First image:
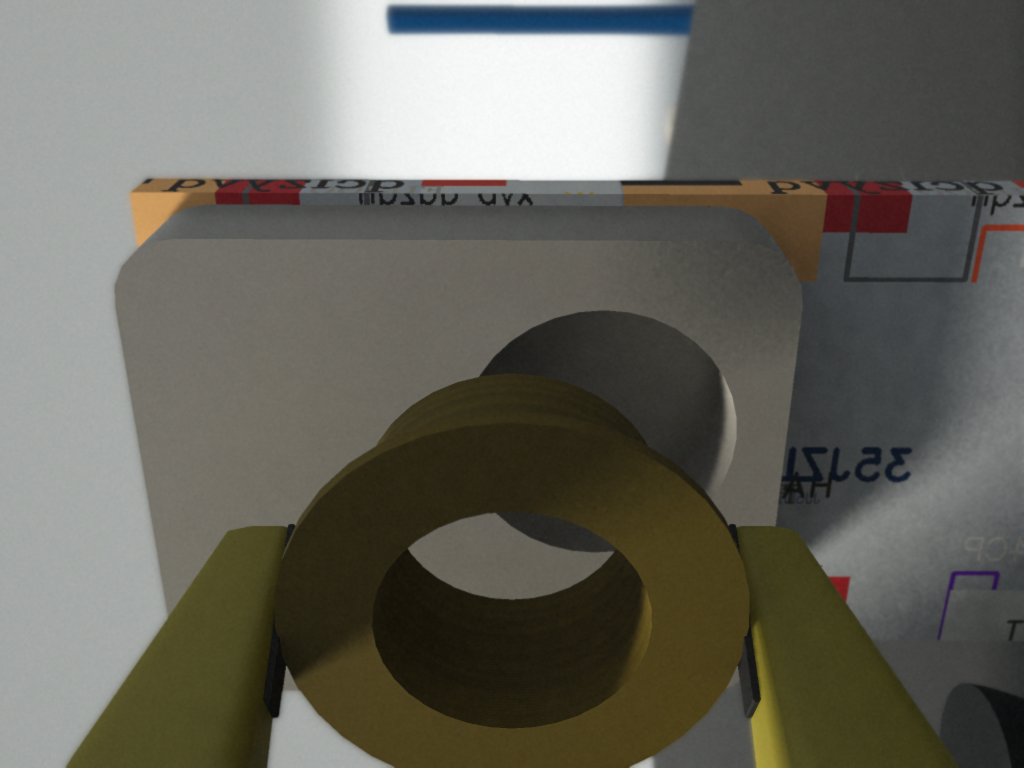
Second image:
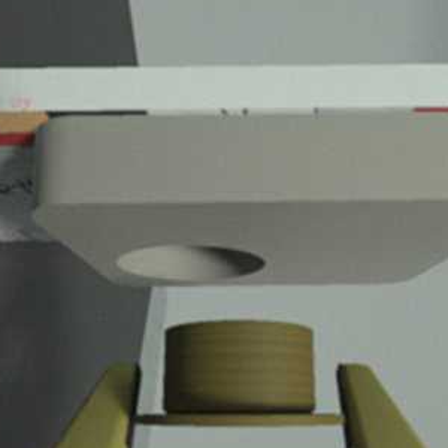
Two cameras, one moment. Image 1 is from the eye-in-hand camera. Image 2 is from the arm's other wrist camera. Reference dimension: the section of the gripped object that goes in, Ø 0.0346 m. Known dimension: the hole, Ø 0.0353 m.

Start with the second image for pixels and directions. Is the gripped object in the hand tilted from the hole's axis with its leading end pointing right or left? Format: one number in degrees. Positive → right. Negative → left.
0.8
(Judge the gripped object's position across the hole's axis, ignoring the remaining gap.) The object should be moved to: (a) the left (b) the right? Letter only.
a
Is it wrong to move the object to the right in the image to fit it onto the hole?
Yes
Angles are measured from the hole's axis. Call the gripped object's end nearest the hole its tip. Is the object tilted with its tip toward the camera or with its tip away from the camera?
It's tilted 3.1° with its tip away from the camera.
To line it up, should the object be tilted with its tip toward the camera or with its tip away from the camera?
Tilt it 3.1° with its tip toward the camera.
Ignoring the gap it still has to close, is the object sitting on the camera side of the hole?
Yes
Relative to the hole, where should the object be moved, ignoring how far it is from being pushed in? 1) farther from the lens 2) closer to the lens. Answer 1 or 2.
1
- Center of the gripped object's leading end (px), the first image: (511, 505)
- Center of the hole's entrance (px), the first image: (599, 438)
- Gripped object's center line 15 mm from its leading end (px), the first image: (511, 589)
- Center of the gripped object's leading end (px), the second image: (238, 332)
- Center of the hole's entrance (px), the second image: (192, 265)
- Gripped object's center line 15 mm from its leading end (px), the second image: (238, 397)
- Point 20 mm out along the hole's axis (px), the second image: (191, 348)
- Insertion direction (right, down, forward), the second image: [-0.01, -0.99, 0.17]
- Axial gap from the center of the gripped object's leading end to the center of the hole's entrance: 16.4 mm
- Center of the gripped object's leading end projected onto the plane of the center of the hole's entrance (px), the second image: (238, 264)
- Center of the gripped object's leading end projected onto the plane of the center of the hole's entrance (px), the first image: (513, 438)
